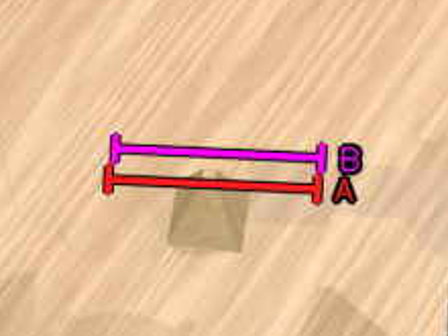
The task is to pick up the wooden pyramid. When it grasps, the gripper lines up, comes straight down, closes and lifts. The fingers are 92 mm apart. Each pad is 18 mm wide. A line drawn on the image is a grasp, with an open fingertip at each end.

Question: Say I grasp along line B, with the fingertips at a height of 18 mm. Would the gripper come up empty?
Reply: Yes
